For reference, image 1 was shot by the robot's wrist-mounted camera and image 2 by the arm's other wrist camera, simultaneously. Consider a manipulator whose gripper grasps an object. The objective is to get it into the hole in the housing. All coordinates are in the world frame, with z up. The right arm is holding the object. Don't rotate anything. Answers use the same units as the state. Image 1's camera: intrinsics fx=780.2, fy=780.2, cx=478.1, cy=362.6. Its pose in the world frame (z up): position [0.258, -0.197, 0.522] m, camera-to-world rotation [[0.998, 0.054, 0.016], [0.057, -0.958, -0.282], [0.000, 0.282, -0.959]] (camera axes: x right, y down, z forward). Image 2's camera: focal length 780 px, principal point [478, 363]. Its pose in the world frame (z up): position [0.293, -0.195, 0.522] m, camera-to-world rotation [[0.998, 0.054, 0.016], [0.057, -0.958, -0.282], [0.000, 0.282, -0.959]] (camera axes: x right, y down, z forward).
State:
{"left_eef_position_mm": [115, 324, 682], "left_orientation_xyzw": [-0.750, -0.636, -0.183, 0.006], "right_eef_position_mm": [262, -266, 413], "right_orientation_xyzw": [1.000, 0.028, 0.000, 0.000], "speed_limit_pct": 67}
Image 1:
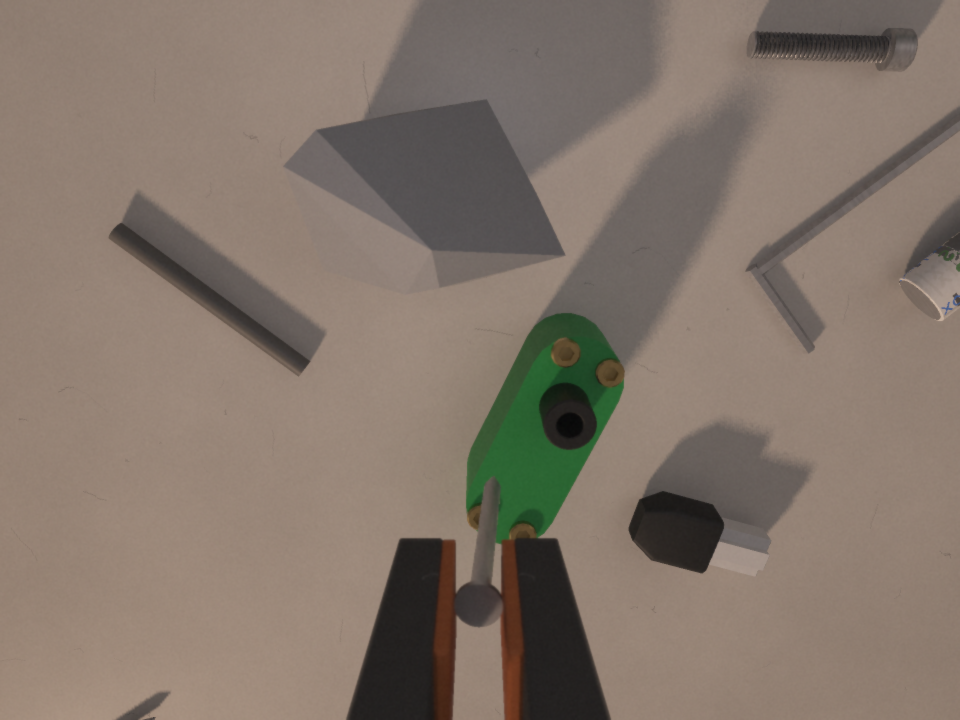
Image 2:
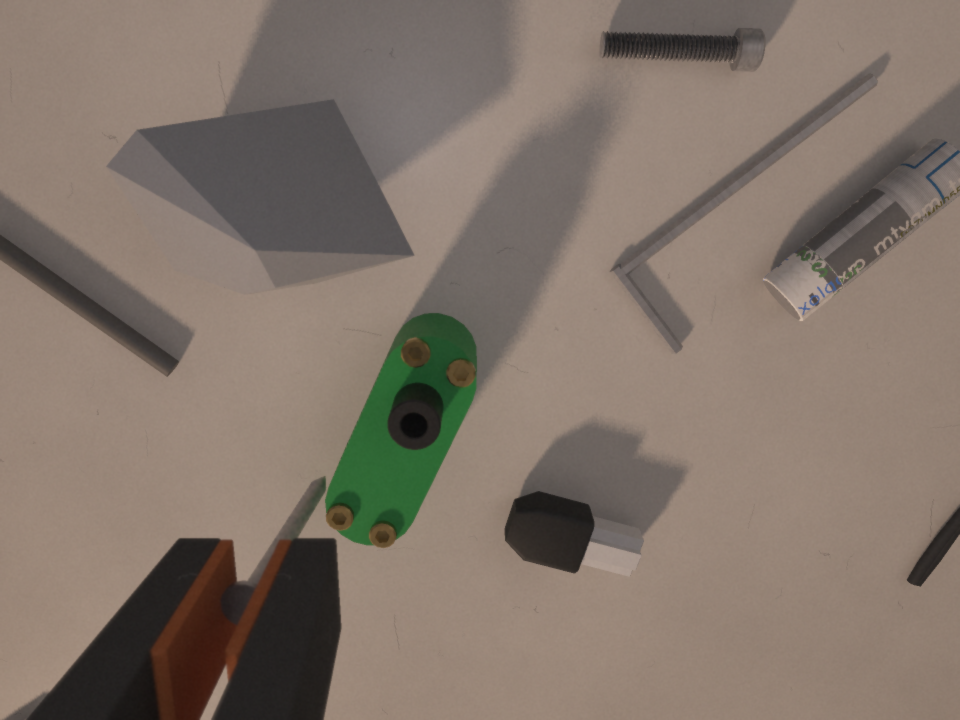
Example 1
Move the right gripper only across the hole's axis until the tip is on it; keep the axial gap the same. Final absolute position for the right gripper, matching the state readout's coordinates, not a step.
[279, -260, 413]
